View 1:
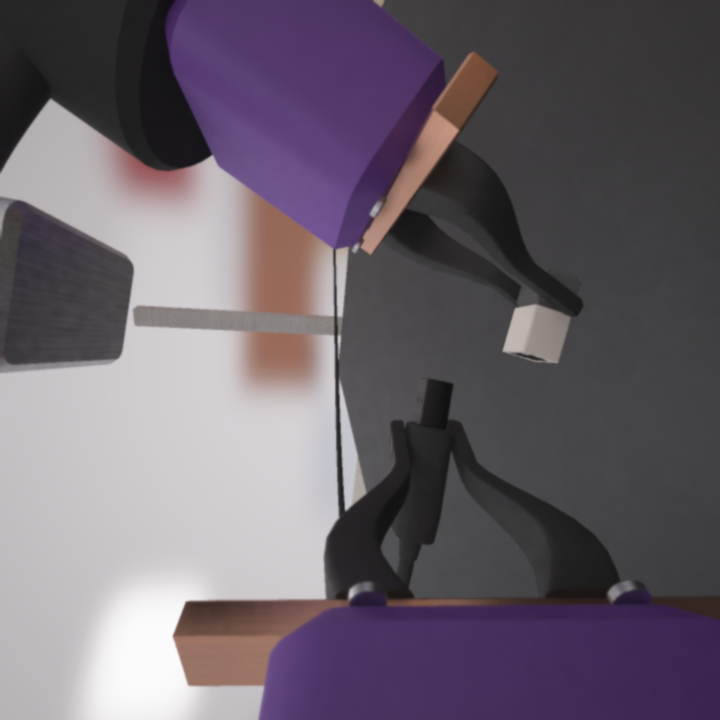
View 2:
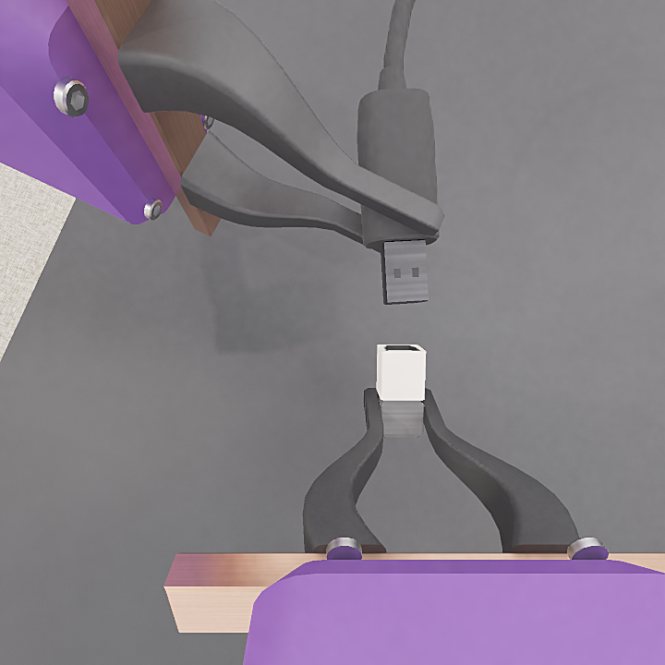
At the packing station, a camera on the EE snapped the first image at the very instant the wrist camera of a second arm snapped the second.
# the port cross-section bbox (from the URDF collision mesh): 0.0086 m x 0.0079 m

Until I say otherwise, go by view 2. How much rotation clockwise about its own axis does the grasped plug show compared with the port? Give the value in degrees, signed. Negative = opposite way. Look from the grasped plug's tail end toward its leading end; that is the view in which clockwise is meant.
-2
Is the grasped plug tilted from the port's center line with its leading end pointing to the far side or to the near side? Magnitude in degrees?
near side, 5 degrees
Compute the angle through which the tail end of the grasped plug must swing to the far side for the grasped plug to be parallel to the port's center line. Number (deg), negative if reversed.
-5
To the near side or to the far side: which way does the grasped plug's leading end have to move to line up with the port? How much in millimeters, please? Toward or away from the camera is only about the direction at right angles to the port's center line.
far side, 25.6 mm
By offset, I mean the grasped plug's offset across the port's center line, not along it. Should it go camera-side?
No.
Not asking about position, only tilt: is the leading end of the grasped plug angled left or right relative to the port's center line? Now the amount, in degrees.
right, 5 degrees
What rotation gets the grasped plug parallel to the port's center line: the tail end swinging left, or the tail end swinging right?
right
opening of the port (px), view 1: [529, 356]
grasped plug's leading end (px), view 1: [436, 380]
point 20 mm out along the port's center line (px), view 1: [509, 425]
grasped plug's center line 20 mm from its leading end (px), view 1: [424, 456]
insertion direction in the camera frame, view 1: [0.28, -0.96, 0.01]
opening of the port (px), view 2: [400, 348]
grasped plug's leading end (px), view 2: [403, 303]
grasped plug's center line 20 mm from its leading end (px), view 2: [398, 203]
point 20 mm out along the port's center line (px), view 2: [402, 274]
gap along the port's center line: 13.8 mm
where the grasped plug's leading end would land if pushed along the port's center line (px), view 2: [402, 370]
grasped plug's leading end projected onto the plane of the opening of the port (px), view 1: [451, 329]
